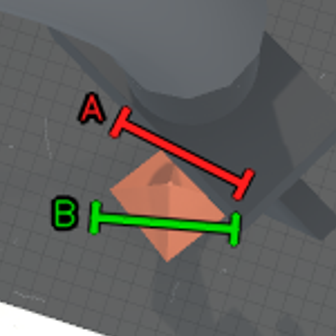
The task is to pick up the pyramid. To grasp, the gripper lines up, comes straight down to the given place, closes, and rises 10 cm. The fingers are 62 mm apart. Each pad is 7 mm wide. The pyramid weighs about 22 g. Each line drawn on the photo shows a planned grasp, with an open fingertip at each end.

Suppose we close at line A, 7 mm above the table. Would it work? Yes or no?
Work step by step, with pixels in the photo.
Open fingertips: (120, 122) and (243, 184)
Way in: clear.
The fingers overlap it by 12 mm from their tips.
They meet a corner or a slope.
That's too steep for friction to hold.
Answer: No
